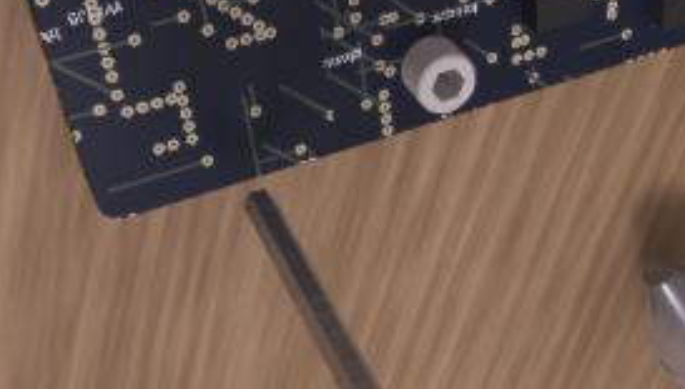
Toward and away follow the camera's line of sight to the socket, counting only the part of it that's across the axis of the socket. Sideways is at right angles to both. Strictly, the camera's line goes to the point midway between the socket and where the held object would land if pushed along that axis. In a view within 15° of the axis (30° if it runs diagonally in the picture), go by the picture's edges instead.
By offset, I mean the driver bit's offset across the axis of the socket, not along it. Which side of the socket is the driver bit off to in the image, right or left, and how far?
Left, 30.2 mm
